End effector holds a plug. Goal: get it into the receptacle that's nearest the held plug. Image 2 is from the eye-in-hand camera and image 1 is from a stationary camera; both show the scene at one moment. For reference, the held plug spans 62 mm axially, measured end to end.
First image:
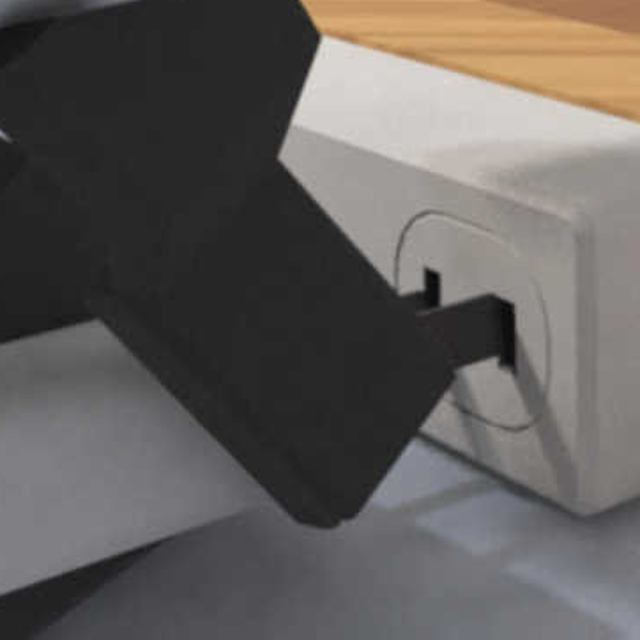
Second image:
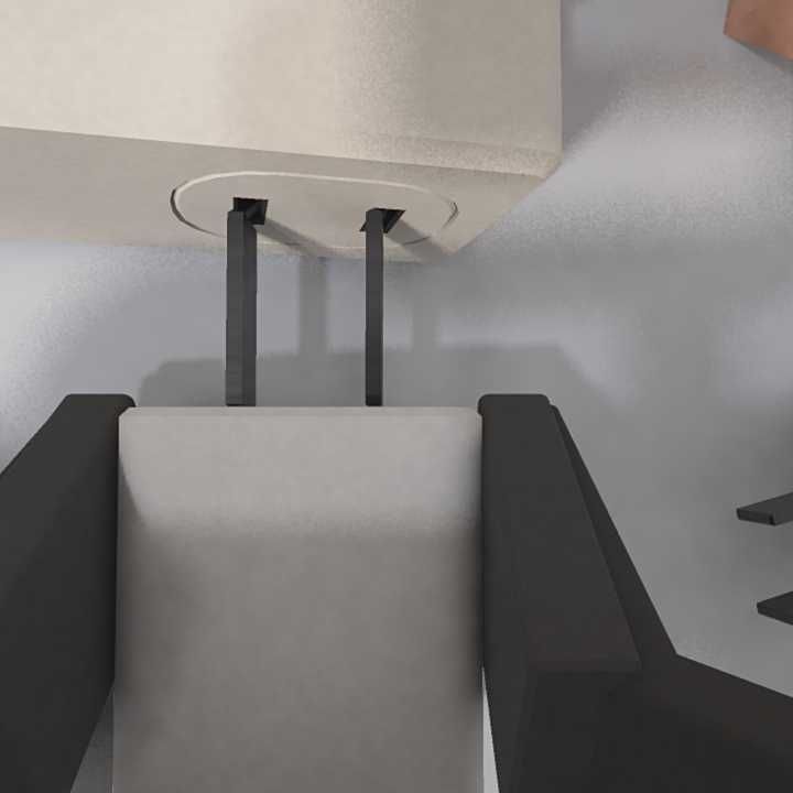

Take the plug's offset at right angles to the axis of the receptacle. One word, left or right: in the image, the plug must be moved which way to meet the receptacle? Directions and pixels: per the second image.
right
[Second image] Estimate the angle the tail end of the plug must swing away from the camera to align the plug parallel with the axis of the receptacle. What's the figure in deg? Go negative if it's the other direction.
0
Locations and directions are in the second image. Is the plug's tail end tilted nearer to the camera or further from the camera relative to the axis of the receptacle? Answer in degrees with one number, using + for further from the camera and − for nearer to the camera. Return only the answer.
0
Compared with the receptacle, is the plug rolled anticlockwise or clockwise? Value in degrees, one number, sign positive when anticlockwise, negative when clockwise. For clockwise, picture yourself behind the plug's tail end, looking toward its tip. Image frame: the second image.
14
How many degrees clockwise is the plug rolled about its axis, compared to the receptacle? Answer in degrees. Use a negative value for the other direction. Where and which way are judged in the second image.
-14
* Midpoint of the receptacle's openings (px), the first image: [468, 320]
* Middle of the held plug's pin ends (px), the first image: [463, 320]
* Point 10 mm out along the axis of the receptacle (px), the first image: [391, 342]
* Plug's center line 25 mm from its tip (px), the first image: [259, 381]
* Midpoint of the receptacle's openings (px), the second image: [317, 216]
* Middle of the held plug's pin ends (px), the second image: [308, 218]
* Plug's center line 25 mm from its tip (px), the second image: [307, 479]
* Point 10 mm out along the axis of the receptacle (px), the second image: [316, 319]
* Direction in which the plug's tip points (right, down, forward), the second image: [0.00, -1.00, 0.04]
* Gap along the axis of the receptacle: 0.2 mm
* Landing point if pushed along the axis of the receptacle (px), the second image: [308, 216]
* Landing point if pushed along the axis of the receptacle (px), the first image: [464, 319]
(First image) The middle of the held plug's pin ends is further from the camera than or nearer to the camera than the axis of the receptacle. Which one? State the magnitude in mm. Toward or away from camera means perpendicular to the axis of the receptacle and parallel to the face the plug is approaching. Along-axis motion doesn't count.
0.8 mm further
